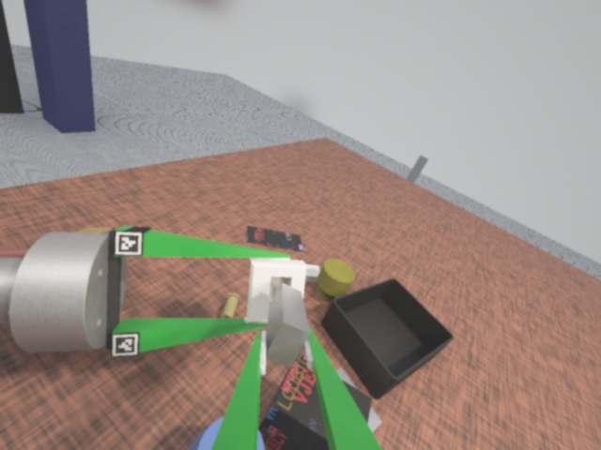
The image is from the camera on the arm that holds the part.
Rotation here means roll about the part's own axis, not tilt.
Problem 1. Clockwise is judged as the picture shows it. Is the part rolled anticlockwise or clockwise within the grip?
Clockwise

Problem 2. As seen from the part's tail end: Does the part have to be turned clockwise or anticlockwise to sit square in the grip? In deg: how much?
Anticlockwise, 31 degrees

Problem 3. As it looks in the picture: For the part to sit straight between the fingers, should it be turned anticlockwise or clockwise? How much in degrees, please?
Anticlockwise, 31 degrees

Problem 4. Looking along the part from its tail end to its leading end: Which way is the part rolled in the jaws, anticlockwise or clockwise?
Clockwise
